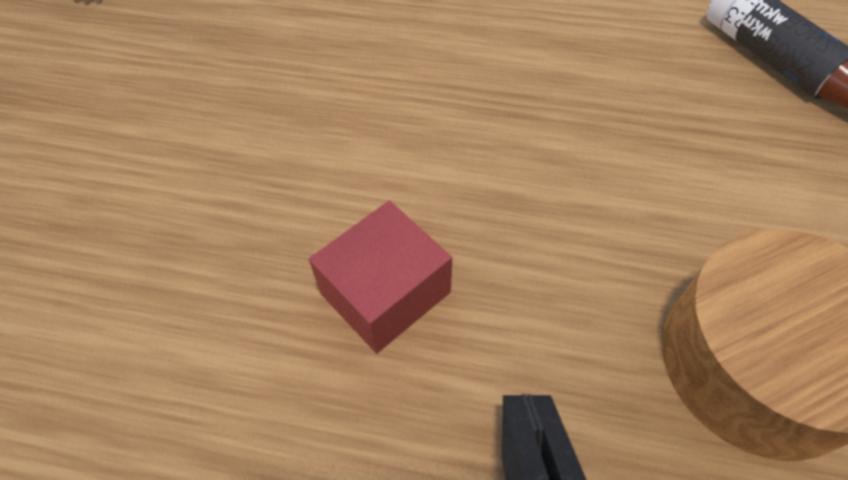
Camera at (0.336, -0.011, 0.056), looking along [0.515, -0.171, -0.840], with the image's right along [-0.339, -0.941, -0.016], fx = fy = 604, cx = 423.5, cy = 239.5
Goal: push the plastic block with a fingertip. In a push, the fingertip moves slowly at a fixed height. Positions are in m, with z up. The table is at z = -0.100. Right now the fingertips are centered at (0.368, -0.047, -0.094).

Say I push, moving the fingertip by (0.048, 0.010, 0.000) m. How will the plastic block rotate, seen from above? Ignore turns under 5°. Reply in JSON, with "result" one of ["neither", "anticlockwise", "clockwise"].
{"result": "anticlockwise"}

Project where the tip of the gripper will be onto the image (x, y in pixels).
(419, 279)

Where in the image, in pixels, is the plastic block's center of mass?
(383, 276)
